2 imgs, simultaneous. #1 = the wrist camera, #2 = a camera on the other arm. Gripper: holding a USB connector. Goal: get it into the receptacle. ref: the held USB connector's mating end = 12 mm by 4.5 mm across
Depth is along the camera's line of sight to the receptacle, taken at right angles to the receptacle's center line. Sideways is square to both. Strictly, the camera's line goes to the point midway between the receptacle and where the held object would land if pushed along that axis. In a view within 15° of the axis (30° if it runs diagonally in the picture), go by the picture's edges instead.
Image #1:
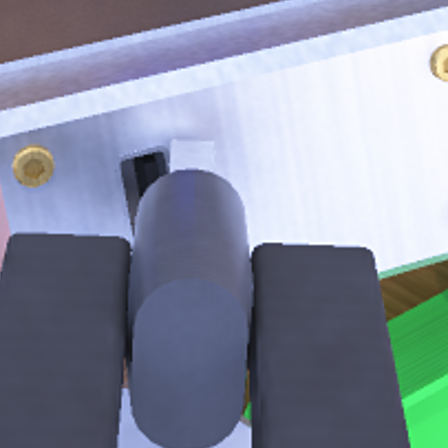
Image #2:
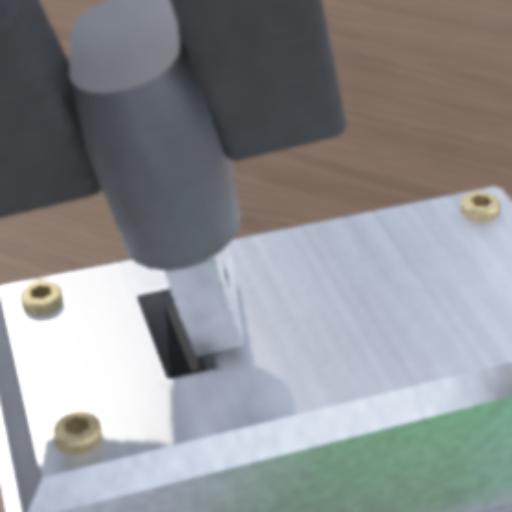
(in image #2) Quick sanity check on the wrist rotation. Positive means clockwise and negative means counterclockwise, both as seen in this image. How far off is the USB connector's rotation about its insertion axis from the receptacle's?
12°
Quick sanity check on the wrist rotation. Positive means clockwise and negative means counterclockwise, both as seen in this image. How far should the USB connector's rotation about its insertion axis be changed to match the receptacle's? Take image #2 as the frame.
-12°
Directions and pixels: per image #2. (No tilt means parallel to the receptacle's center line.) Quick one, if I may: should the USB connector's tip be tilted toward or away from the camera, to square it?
Toward
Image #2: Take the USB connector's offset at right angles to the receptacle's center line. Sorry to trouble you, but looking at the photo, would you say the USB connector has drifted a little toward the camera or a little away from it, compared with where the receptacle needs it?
away
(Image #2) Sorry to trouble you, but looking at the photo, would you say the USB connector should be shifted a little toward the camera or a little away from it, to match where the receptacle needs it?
toward
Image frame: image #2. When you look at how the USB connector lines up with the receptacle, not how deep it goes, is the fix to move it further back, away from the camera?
No
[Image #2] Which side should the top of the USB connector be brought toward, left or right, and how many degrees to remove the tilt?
Right, 12°
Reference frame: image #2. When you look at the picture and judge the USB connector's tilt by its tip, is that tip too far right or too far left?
The tip is too far right.
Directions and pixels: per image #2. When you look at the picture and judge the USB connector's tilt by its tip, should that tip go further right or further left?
The tip should go further left.
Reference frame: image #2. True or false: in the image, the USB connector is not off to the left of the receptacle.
True
